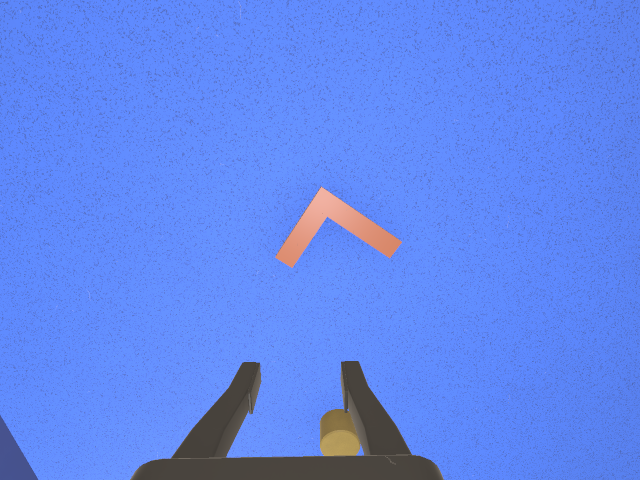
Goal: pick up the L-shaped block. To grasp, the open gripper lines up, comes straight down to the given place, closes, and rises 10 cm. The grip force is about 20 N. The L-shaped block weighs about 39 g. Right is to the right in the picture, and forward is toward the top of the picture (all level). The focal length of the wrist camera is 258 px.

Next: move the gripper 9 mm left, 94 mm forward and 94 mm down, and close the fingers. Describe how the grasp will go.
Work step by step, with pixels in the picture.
Open fingertips: [266, 198] and [321, 197]
Their height above the table: 7 mm
Way in: a finger hits the L-shaped block at [323, 190].
Answer: A finger hits the L-shaped block on the way in.
